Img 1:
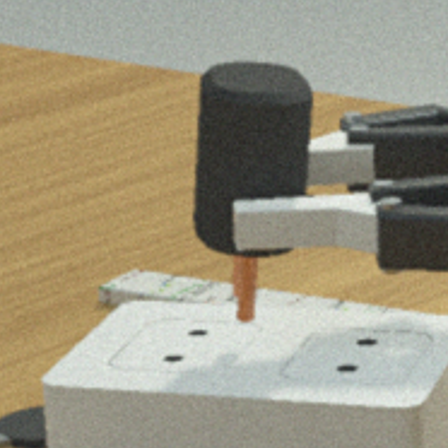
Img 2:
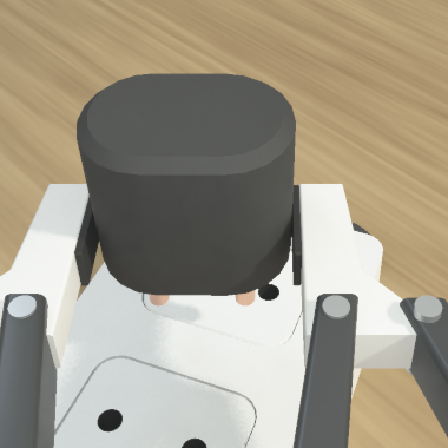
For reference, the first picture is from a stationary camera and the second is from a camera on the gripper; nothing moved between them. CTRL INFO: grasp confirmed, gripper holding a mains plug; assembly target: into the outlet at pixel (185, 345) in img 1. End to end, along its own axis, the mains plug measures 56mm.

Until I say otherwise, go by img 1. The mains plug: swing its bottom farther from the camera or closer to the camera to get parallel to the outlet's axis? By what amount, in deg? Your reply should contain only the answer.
0 degrees
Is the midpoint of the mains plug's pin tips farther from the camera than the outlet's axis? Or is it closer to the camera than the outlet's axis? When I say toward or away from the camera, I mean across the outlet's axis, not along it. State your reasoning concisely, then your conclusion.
Img 1: bottom at [242, 308], outlet at [185, 345]
Img 2: bottom at [202, 298], outlet at [232, 281]
Let g be the gap along the axis, d the offset away from img 1's camera, and s the offset to the right in img 1
s ≈ 14.3 mm
In img 1 it looks 8.2 mm out along the axis: 0.95 g + 0.33 d = 8.2
In img 2 it looks -6.7 mm across the axis (right is positive): 0.99 d - 0.1 s = -6.7
Solving: g = 10.5 mm, d = -5.3 mm
=> closer
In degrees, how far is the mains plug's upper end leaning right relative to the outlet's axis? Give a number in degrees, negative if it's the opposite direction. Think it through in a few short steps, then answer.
Bottom at [242, 308]
50 mm back along its center line: [255, 102]
If it were straight, that would be at [234, 102]
The difference has a component of 21.0 px right
At about 4.32 px/mm, that's 21.0 / 4.32 = 4.9 mm
Its upper end leans asin(4.9 / 50) = 6° that way, so its bottom points left
=> +6
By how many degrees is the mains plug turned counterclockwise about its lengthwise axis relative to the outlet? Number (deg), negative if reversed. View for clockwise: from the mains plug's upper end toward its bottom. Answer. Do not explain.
+20
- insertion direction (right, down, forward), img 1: [0.06, 0.92, 0.40]
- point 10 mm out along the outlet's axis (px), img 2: [230, 253]
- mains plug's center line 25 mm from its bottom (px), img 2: [195, 226]
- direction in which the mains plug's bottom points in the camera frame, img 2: [-0.01, 0.73, 0.68]
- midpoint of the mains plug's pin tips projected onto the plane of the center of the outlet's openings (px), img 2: [204, 329]
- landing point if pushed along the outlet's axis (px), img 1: [244, 349]
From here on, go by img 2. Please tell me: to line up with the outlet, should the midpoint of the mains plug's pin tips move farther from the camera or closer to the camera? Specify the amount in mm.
13.5 mm farther
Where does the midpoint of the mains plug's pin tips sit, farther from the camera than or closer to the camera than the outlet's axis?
closer
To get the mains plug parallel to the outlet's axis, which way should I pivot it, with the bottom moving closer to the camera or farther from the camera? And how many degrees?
6 degrees closer
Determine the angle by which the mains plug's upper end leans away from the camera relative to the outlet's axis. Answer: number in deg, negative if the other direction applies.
-6
